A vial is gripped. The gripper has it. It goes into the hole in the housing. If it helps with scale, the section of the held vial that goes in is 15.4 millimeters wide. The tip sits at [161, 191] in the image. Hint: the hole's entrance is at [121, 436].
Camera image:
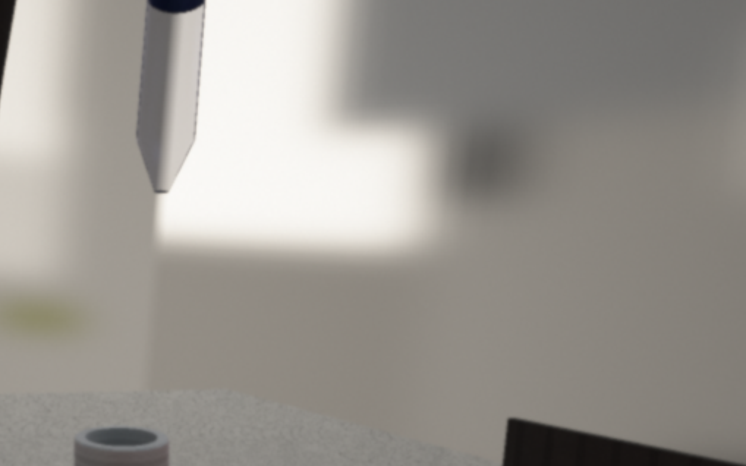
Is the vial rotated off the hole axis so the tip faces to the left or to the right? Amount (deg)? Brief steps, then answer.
Tip at [161, 191]
30 mm back along its center line: [170, 78]
If it were straight, that would be at [161, 75]
The difference has a component of 8.7 px to the right
At about 3.89 px/mm, that's 8.7 / 3.89 = 2.2 mm
Its tail end leans asin(2.2 / 30) = 4° that way, so its tip points to the left
Answer: Left, 4°
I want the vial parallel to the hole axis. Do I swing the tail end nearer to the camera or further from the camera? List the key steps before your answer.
Tip at [161, 191]
30 mm back along its center line: [170, 78]
If it were straight, that would be at [161, 75]
The difference has a component of 3.0 px further from the camera
At about 1.45 px/mm, that's 3.0 / 1.45 = 2.1 mm
Its tail end leans asin(2.1 / 30) = 4° that way, so its tip points nearer to the camera
Answer: Nearer
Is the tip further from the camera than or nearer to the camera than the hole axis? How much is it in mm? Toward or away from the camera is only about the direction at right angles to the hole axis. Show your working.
Tip at [161, 191], hole at [121, 436]
Gap along the axis ≈ 63.0 mm
Pushed straight in, it lands at [160, 431]
Its miss has a component of 6.0 px further from the camera
Scale that way ≈ 0.96 px/mm
Offset = 6.0 / 0.96 = 6.2 mm
Answer: Further, 6.2 mm
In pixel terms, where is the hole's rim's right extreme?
[157, 437]
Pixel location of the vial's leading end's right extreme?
[168, 192]
